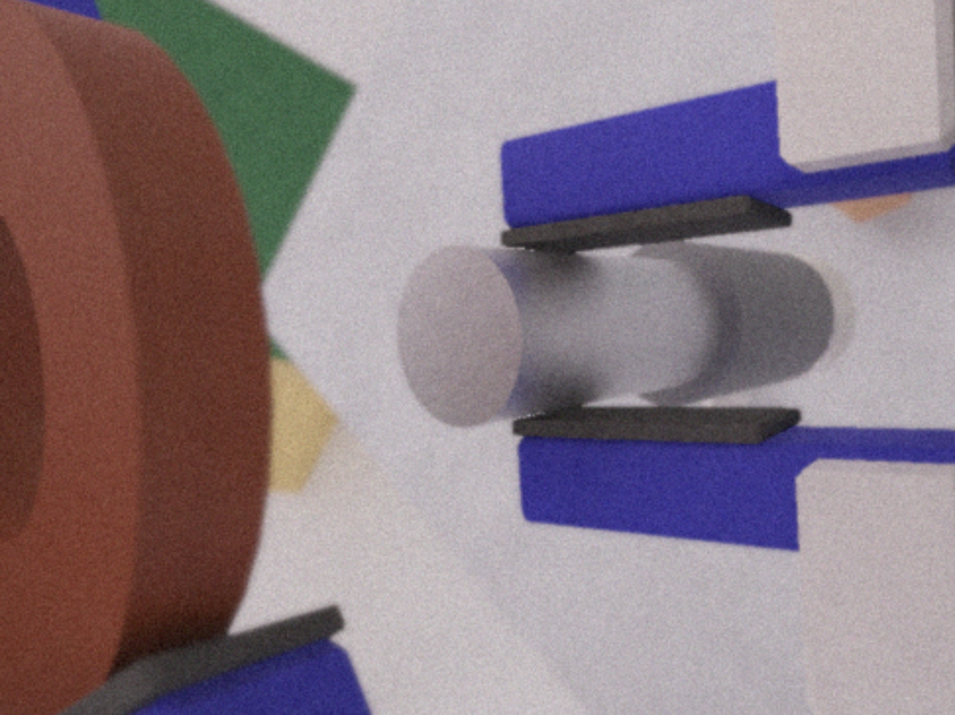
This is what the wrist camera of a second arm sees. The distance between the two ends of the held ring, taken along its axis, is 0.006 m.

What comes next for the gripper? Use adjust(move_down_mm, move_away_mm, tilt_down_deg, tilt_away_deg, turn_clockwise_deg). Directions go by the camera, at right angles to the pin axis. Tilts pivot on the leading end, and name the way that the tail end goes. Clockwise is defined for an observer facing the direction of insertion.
adjust(-0.3, -0.6, 0, 0, 0)
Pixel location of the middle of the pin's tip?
(454, 336)
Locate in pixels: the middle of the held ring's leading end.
(101, 364)
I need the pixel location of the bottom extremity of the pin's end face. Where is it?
(461, 427)
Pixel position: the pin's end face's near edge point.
(521, 332)
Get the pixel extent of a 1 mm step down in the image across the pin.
10.4
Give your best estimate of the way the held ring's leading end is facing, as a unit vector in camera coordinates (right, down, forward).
[0.57, -0.06, 0.82]
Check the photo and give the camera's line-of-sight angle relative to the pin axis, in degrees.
49
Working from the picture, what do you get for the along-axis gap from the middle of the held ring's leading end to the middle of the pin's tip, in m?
0.029
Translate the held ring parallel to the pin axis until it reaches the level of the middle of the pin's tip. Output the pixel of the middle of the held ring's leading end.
(451, 340)
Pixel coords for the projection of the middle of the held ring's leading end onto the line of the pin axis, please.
(104, 358)
